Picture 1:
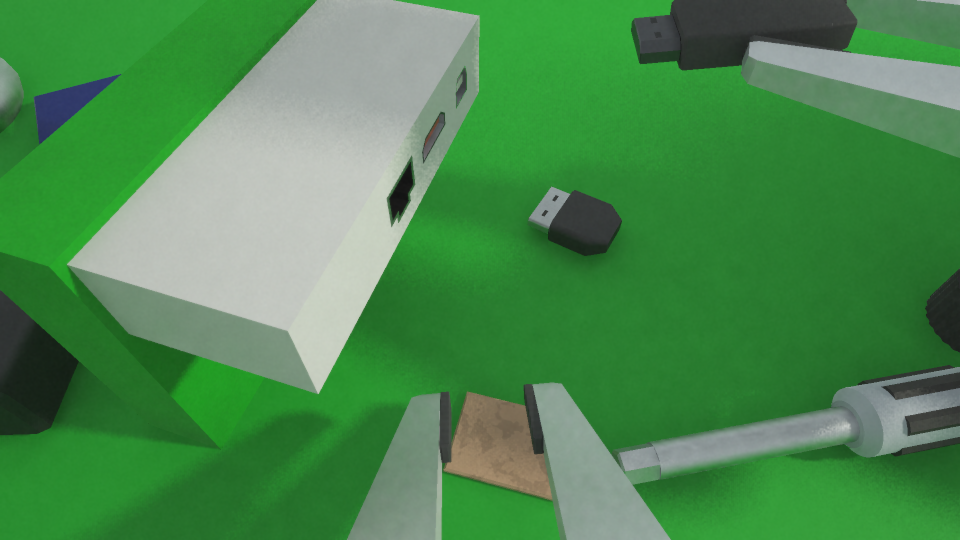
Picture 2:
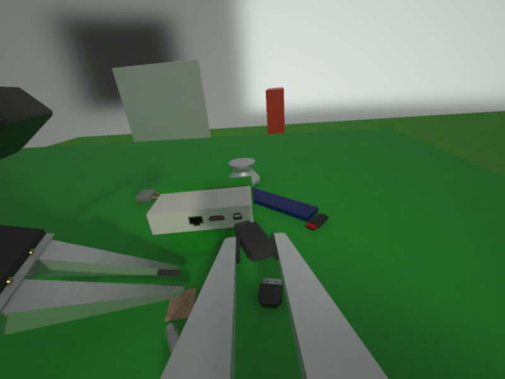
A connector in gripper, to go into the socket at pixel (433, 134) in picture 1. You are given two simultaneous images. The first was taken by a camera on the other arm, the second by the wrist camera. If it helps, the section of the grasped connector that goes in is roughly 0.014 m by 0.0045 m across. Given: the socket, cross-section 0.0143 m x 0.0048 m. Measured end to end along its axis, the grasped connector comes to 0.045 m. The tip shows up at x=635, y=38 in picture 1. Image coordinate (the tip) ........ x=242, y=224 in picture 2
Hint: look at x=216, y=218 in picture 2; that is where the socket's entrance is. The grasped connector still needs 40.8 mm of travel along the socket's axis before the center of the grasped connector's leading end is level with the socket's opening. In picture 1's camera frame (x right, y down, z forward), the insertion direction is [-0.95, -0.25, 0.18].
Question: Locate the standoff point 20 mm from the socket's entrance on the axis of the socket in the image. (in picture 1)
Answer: x=513, y=151
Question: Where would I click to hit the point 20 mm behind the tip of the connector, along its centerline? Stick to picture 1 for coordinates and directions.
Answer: x=725, y=30
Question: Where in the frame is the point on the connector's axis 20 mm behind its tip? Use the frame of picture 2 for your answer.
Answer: x=250, y=235
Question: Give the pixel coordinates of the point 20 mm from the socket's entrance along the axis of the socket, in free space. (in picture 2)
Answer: x=214, y=230
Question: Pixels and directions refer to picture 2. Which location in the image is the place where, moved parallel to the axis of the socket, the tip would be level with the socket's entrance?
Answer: x=242, y=199
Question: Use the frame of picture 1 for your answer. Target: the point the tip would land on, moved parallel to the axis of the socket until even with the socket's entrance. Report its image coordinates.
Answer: x=468, y=8
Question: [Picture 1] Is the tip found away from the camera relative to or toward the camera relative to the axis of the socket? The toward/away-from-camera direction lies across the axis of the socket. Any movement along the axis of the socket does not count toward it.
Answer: Away
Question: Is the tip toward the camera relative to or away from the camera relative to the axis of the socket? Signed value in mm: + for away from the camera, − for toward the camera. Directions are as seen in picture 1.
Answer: 11
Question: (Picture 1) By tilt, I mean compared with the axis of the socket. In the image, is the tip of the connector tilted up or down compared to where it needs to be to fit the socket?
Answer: down
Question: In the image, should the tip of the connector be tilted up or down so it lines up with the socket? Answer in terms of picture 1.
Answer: up
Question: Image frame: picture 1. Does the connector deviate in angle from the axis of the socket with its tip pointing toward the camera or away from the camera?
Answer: Toward
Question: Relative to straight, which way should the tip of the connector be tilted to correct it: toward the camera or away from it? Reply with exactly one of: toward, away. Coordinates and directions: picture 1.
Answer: away
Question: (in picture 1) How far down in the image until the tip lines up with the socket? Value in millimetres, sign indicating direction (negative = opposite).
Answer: 30
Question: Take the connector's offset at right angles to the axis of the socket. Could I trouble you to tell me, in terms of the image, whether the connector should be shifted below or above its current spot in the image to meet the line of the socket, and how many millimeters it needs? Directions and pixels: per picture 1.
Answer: Below, 30 mm
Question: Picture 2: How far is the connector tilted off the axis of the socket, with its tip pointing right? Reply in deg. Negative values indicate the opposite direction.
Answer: -15
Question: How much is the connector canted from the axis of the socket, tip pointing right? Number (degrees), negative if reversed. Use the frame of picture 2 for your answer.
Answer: -15
